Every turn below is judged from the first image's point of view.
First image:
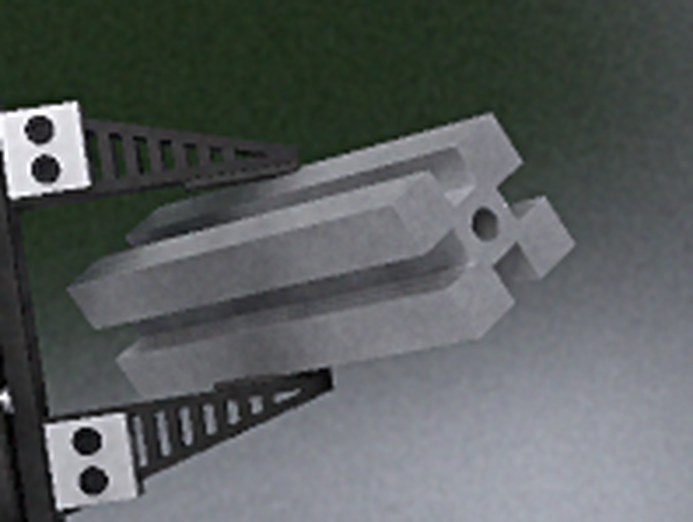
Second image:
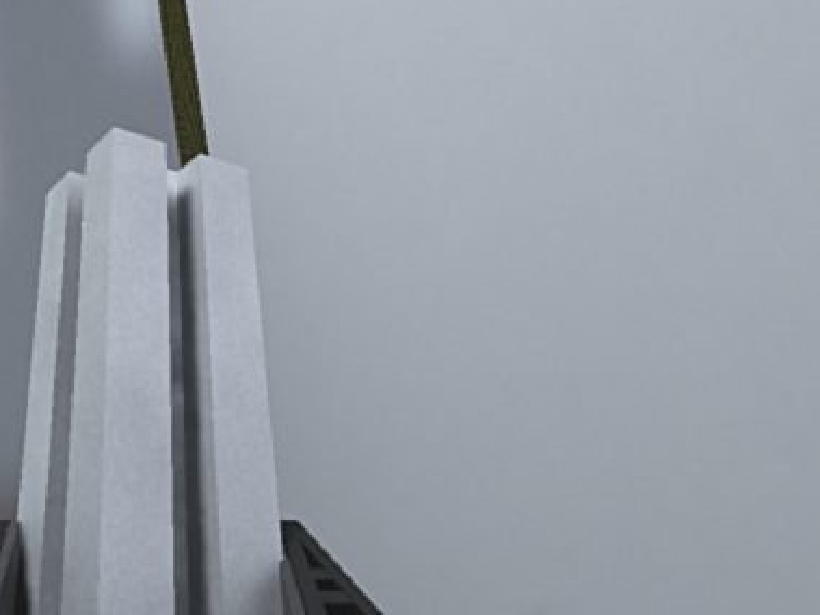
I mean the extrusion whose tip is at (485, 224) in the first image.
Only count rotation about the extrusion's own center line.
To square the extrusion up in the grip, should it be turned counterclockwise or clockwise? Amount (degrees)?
Clockwise, 29.9°

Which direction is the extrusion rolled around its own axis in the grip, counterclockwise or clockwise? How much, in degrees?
Counterclockwise, 29.9°
